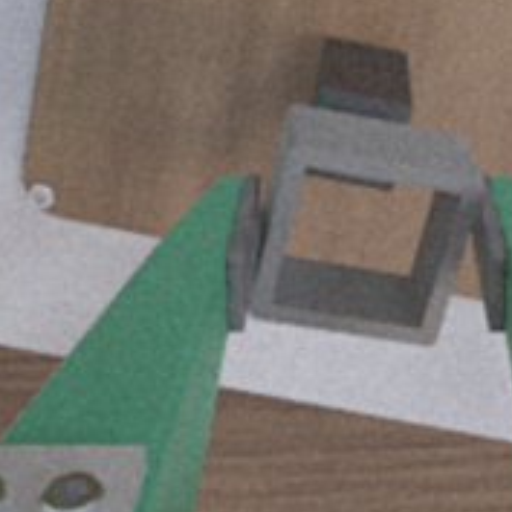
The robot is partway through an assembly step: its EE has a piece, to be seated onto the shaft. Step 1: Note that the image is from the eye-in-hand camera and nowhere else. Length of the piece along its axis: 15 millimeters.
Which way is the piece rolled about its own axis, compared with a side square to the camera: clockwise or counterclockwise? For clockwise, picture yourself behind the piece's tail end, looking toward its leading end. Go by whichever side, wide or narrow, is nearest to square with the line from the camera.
Clockwise
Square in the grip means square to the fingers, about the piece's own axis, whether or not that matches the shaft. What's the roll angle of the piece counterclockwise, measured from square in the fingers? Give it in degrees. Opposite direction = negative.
-14
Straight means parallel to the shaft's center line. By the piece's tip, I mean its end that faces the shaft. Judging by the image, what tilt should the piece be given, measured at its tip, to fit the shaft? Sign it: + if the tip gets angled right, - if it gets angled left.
5°
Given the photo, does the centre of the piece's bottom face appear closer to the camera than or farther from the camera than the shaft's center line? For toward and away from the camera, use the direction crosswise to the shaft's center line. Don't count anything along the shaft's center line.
Closer
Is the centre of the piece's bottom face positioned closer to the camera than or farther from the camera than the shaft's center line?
Closer
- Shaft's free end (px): [356, 144]
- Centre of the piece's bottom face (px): [357, 201]
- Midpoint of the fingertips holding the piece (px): [366, 208]
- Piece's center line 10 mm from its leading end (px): [362, 232]
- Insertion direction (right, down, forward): [0.00, -0.26, 0.97]
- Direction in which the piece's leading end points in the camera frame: [-0.09, -0.31, 0.95]
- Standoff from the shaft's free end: 29 mm
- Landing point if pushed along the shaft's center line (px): [358, 132]
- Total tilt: 6°
